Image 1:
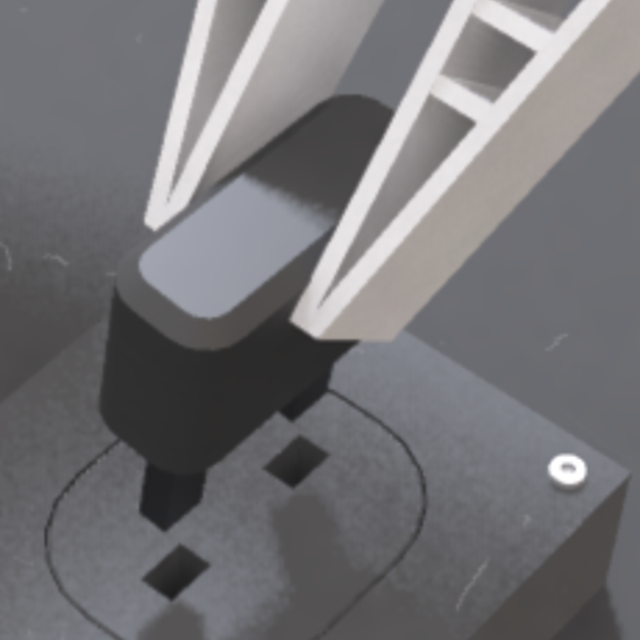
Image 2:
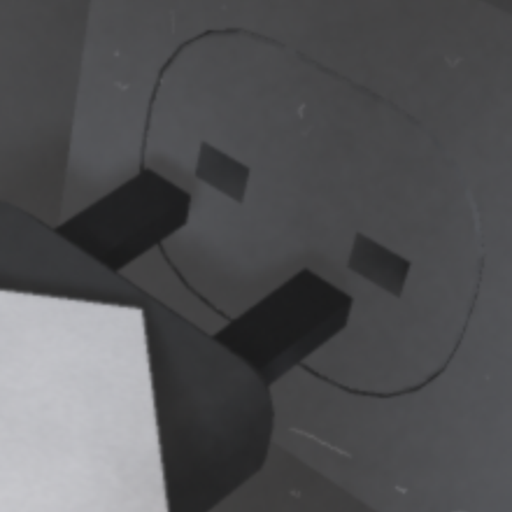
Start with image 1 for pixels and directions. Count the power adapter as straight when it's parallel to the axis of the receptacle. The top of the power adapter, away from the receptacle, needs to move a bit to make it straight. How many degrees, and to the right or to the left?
5° to the left

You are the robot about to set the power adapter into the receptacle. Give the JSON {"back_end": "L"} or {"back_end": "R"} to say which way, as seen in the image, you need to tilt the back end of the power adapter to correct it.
{"back_end": "L"}

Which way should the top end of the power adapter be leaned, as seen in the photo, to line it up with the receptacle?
Left

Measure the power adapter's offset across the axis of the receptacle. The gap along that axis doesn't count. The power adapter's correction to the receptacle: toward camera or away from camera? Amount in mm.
Toward camera, 1 mm.

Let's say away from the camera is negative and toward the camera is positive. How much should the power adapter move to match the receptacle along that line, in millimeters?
+1 mm

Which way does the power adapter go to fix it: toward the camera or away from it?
Toward the camera, 1 mm.

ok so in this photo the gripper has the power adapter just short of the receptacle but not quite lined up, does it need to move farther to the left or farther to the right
farther to the right

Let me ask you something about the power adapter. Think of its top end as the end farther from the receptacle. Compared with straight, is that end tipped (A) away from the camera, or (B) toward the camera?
B
